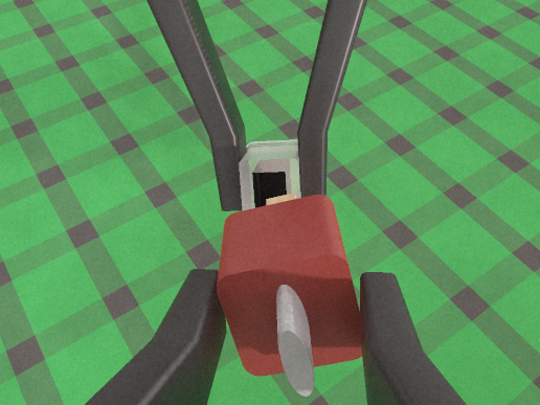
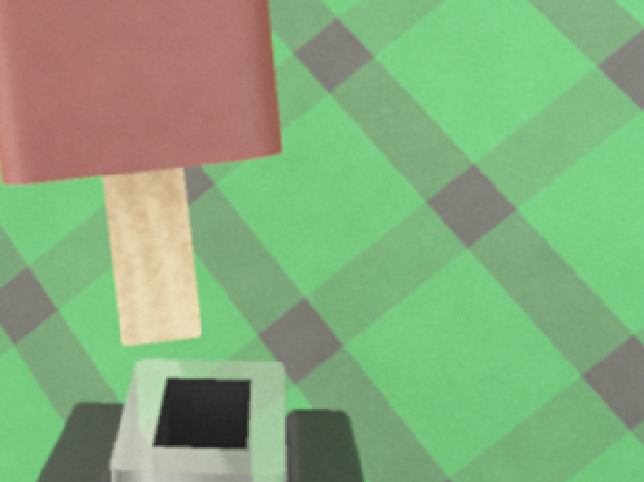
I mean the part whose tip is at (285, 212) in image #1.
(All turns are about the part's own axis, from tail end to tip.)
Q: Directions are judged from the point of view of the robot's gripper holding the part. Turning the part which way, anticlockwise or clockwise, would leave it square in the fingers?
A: Clockwise

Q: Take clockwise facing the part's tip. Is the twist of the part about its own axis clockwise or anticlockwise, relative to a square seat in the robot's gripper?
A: Clockwise
